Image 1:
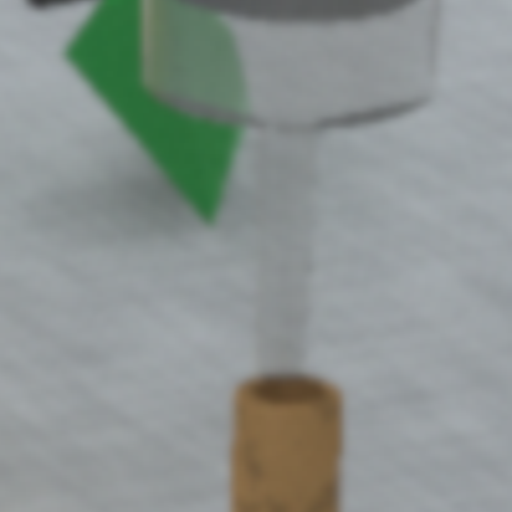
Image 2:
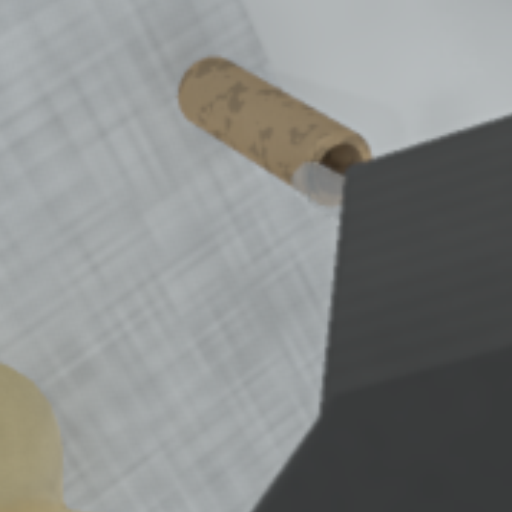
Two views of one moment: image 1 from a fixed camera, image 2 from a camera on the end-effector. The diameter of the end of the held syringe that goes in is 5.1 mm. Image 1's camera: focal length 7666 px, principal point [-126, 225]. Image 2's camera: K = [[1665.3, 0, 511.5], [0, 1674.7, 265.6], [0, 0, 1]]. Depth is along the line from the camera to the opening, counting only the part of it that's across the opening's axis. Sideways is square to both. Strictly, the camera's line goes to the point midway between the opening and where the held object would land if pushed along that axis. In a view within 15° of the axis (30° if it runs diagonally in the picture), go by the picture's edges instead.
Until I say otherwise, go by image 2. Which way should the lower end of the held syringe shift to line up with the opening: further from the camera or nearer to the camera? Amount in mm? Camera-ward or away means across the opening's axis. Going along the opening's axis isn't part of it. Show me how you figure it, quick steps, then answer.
Image 2: leading end at [308, 179], opening at [340, 169]
Image 1: leading end at [280, 370], opening at [288, 391]
Let g be the gap along the axis, d the offset away from image 2's camera, and s the offset downward in image 2
s ≈ 2.7 mm
In image 2 it looks -2.4 mm out along the axis: 0.61 g + 0.79 d - 0.01 s = -2.4
In image 1 it looks 1.6 mm out along the axis: 0.93 g - 0.32 d + 0.19 s = 1.6
Solving: g = 0.1 mm, d = -3.1 mm
Final answer: further, 3.1 mm

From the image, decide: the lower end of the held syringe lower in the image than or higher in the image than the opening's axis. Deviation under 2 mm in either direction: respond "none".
lower
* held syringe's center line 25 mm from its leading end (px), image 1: [289, 76]
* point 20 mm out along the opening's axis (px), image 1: [296, 155]
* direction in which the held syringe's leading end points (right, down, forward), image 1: [-0.01, 0.94, 0.35]
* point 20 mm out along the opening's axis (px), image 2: [445, 233]
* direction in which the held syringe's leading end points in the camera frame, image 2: [-0.60, -0.36, 0.71]
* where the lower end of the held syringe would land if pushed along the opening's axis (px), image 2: [307, 179]
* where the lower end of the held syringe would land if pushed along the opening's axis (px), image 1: [280, 372]

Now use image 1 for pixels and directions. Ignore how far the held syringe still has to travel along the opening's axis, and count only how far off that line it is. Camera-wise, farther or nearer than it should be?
Farther
